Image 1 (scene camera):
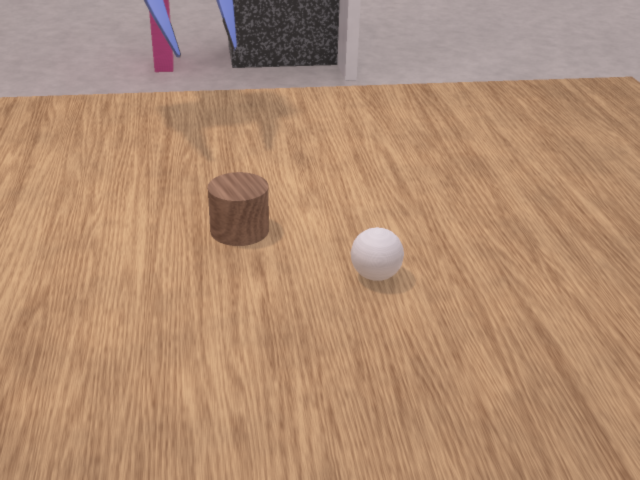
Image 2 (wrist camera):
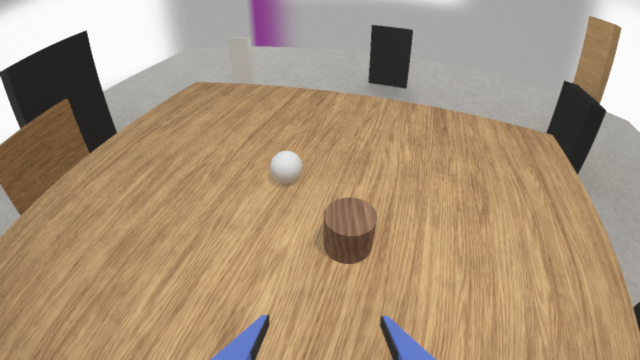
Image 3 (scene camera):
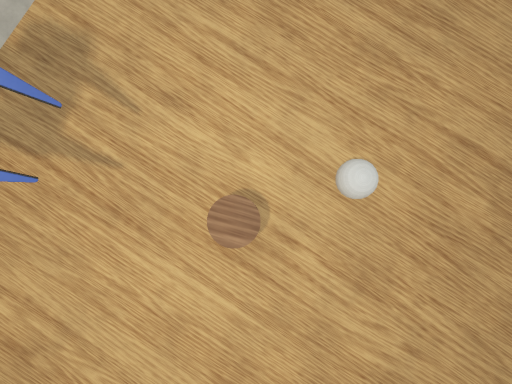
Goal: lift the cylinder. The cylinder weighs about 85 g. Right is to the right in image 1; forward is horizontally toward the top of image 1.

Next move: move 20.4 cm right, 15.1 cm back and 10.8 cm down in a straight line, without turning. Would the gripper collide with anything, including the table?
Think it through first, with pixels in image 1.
Path of the gripper's tip: [207, 52] to [397, 211]
Height above the table: 13.1 cm to 2.3 cm
Nothing is in the way.
Answer: No.
